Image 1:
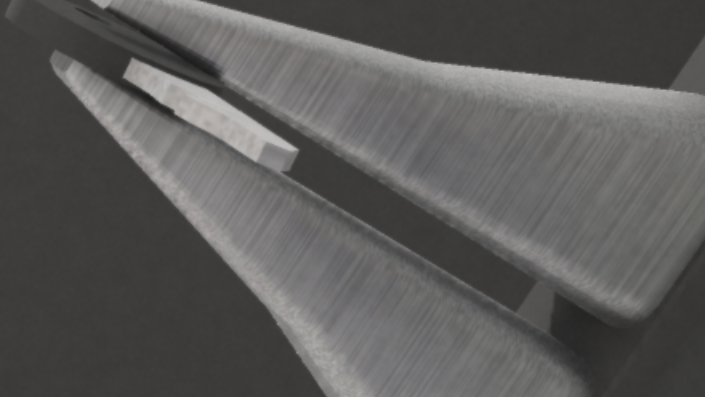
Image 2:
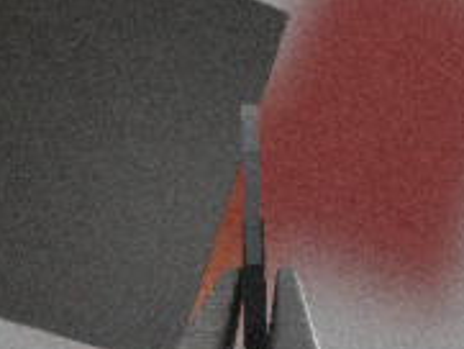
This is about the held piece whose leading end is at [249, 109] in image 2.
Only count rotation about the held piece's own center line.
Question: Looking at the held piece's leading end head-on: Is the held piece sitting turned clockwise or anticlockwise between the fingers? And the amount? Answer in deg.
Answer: 7° anticlockwise
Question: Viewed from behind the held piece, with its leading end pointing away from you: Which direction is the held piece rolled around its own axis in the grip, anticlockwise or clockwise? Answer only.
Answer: clockwise
